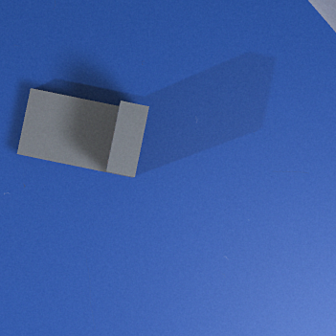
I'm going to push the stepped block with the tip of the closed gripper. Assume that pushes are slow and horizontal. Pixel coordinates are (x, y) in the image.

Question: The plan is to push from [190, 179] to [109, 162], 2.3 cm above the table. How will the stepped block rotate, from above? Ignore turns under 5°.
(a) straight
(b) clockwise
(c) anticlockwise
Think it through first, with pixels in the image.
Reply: In the image, it goes mostly left.
The center of mass is at [101, 136].
The push's line passes below the center of mass.
Pushing left, below the center of mass, turns it clockwise.
Answer: b
